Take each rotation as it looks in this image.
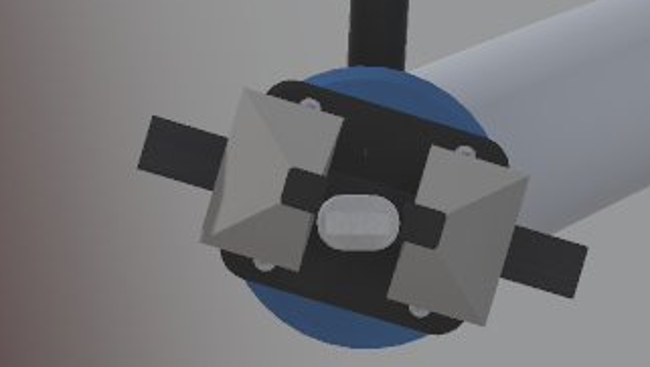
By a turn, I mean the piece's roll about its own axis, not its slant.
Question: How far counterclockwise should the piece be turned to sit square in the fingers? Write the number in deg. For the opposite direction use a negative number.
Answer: -16
